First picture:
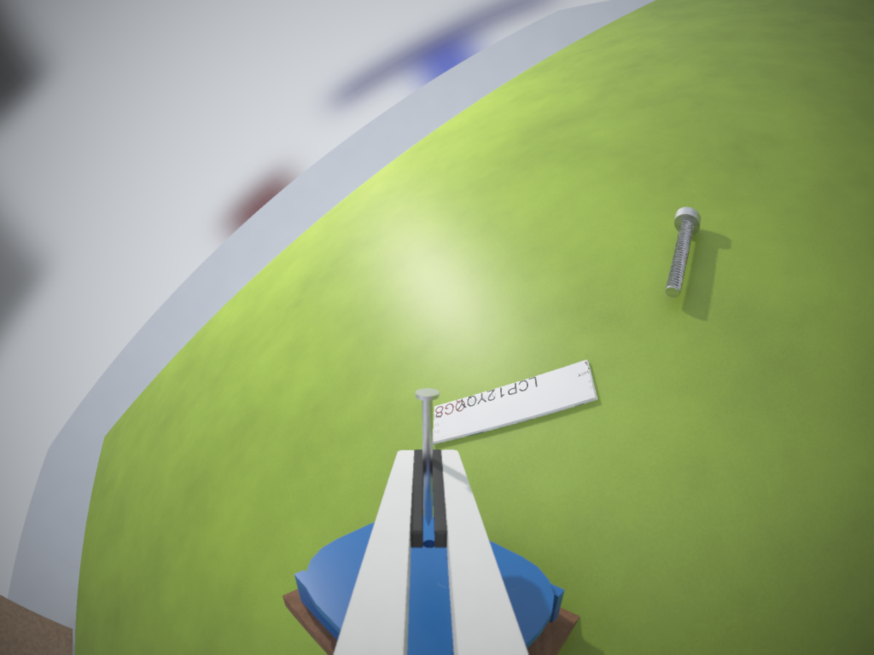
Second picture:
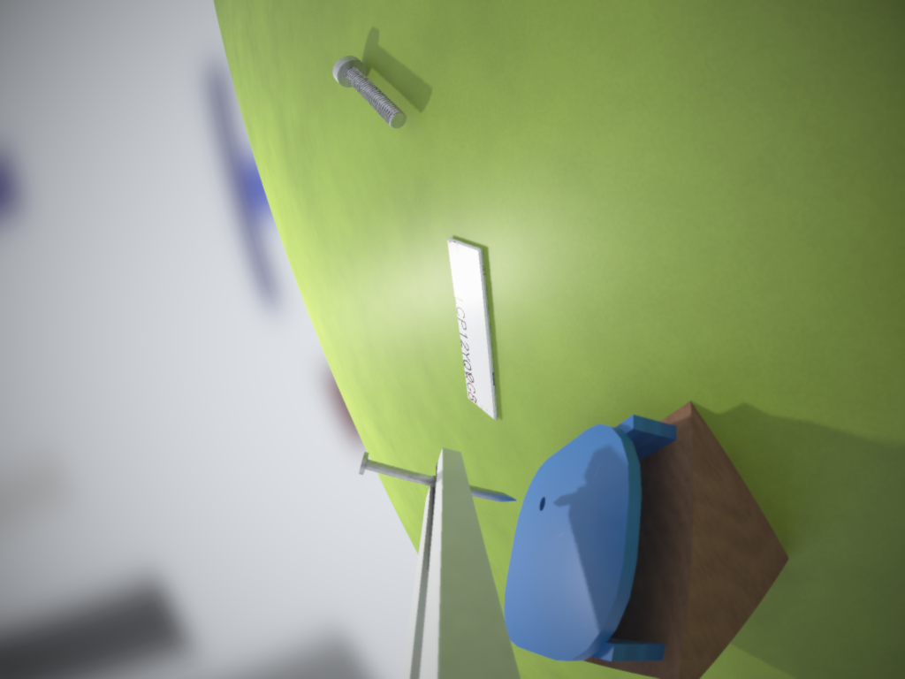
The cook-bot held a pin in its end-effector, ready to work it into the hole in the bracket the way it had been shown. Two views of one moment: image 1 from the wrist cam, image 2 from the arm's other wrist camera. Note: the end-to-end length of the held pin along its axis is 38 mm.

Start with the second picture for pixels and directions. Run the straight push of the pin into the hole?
Yes. It's lined up and straight, so slide it straight in.
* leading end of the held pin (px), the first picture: (428, 525)
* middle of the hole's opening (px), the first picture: (429, 543)
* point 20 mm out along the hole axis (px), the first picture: (428, 483)
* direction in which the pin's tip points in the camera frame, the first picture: [0.00, 0.98, 0.20]
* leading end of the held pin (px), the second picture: (516, 500)
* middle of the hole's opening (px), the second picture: (542, 503)
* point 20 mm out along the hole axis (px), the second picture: (465, 486)
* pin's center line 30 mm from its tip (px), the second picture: (396, 472)
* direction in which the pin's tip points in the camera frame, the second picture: [0.96, 0.27, 0.08]
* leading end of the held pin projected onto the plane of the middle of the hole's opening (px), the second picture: (542, 505)
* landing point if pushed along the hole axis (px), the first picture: (428, 545)

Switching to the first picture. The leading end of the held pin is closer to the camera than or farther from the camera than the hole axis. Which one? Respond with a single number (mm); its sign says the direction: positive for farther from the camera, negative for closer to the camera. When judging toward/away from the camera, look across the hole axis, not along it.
-0.6
